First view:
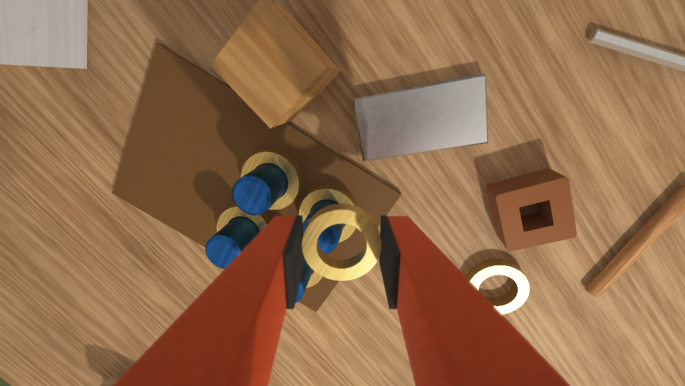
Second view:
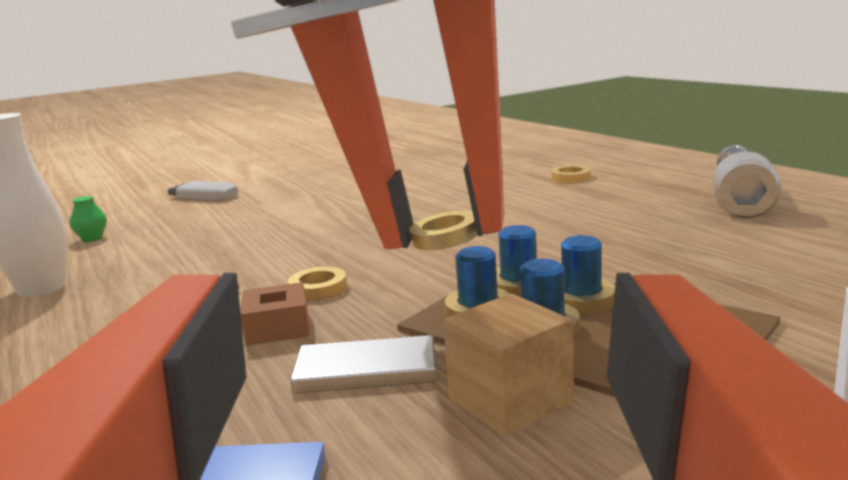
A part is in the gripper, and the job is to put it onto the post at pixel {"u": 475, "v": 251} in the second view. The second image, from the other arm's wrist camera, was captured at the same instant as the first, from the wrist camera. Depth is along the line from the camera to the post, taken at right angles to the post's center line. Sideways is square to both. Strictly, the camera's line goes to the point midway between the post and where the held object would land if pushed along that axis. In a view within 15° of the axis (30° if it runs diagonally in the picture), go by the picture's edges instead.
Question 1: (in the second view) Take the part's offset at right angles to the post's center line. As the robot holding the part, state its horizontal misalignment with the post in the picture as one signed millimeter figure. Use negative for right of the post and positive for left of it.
+10.2 mm
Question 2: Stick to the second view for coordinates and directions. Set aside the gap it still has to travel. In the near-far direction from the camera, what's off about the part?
It's too near the camera.
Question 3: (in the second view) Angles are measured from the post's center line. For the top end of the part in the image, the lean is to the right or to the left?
left
